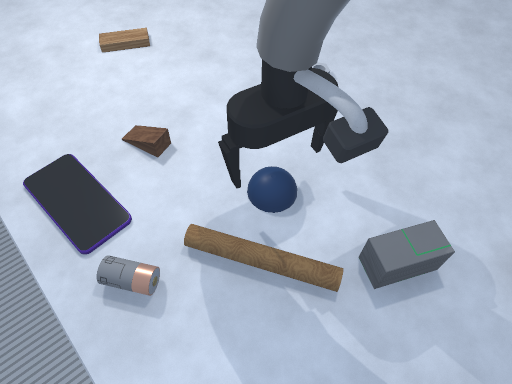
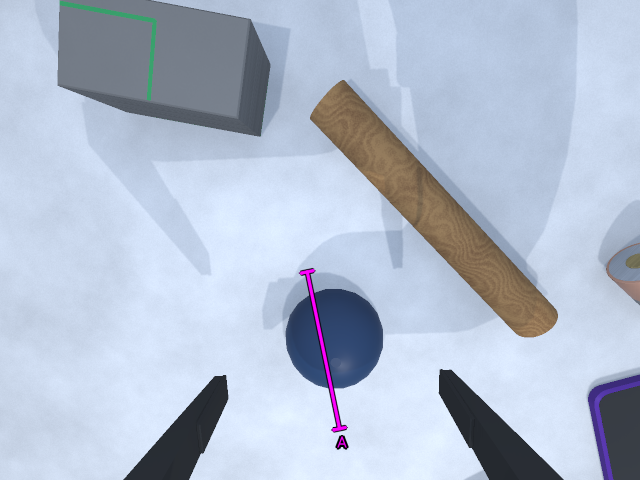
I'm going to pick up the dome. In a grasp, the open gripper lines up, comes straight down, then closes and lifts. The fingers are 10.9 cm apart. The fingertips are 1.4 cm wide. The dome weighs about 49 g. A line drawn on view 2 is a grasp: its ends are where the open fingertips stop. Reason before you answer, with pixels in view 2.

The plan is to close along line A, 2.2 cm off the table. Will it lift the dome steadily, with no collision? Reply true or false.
Open fingertips: (307, 271) and (339, 428)
Way in: clear.
The fingers overlap it by 1.2 cm from their tips.
They meet a corner or a slope.
That's too steep for friction to hold.
Answer: false
